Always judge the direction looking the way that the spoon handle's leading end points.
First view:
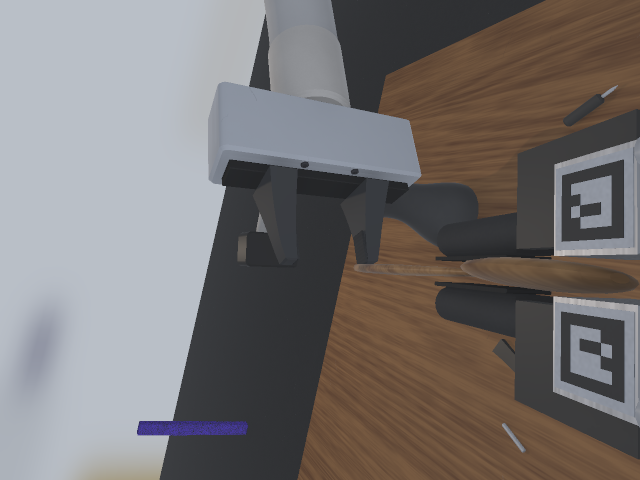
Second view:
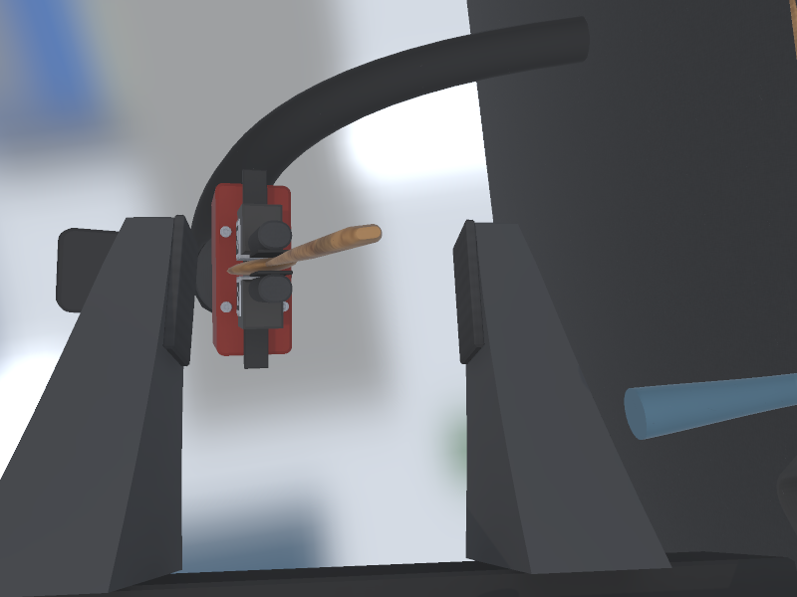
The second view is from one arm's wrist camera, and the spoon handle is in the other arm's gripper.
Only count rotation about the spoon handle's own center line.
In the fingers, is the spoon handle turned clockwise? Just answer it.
Yes

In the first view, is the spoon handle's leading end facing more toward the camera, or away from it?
Away
